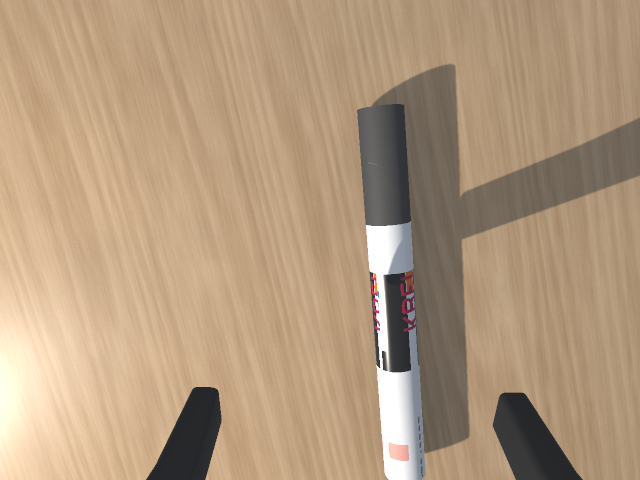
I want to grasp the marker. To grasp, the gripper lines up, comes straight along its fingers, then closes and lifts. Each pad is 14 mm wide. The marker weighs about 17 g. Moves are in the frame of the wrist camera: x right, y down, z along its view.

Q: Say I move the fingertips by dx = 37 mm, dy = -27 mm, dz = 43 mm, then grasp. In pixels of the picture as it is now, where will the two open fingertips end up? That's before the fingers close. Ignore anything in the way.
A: [345, 290] and [549, 293]

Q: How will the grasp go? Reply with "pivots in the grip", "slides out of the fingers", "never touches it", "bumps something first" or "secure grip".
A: secure grip

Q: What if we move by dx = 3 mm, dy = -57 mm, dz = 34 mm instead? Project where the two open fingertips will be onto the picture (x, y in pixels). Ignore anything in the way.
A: [249, 209] and [465, 212]
